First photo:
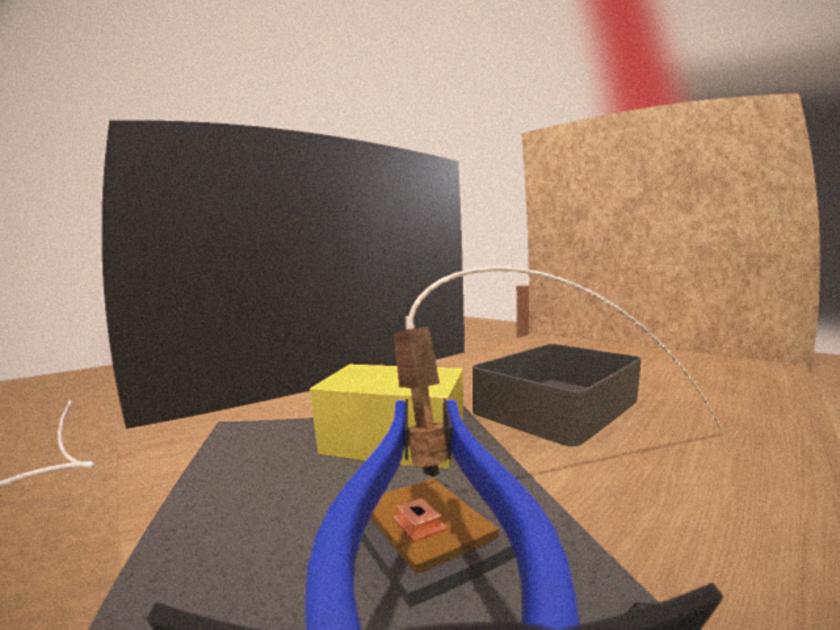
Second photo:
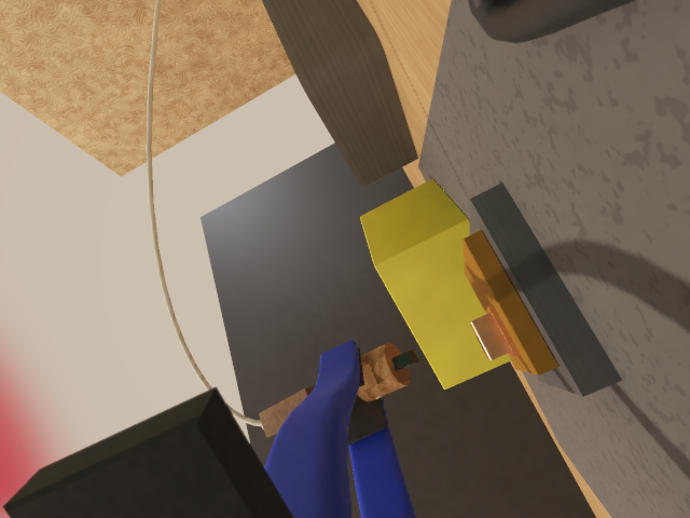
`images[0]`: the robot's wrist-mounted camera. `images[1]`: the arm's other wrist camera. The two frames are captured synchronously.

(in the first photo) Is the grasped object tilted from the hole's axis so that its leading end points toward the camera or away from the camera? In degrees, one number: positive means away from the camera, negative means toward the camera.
-12

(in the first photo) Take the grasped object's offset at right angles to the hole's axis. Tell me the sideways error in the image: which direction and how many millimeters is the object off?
Right, 7.2 mm

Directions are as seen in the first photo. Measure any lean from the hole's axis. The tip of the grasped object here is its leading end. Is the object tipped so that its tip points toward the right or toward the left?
Its tip points toward the right.

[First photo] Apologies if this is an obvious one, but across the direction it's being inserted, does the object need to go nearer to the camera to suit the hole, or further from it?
further

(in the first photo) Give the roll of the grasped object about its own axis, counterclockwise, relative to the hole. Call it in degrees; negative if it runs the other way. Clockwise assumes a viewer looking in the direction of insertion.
+1

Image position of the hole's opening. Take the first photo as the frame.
(418, 510)

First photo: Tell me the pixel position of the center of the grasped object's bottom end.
(432, 473)

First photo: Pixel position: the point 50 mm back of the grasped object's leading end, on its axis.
(416, 368)

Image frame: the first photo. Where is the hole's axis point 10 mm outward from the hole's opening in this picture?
(417, 494)

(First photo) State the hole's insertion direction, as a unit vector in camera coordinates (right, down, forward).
[0.03, 0.99, 0.13]

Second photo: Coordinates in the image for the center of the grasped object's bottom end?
(413, 356)

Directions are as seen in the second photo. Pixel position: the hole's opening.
(479, 341)

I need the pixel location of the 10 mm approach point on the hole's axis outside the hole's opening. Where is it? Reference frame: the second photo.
(454, 353)

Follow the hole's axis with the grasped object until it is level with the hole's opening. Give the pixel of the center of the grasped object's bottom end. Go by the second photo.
(473, 328)

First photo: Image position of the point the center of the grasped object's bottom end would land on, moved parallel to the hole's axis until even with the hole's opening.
(433, 513)

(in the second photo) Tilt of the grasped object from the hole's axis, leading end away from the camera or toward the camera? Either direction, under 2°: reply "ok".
toward

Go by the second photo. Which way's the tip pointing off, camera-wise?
Toward the camera.

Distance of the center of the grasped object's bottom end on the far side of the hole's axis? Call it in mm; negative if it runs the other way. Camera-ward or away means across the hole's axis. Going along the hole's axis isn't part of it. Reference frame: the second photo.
-6.1

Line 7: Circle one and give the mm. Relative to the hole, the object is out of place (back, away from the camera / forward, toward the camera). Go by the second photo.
Forward, toward the camera, 6.1 mm
